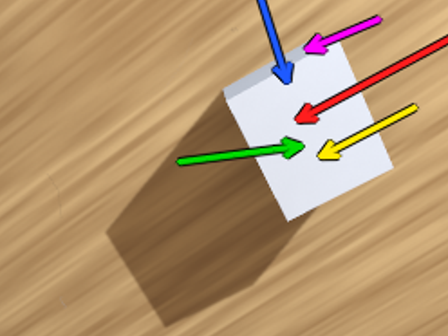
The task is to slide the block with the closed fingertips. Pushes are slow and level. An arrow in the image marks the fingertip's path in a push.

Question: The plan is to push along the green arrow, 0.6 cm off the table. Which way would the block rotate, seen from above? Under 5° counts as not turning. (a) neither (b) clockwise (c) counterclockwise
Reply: c
